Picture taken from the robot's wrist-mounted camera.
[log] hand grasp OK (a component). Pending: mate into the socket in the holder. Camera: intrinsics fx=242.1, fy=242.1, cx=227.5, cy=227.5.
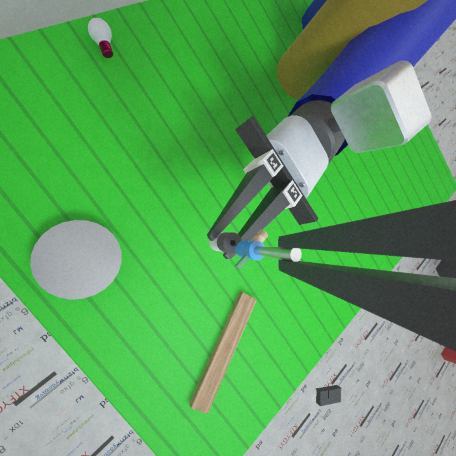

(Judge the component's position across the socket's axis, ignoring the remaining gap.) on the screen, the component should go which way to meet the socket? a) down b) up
b
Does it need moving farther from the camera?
No.
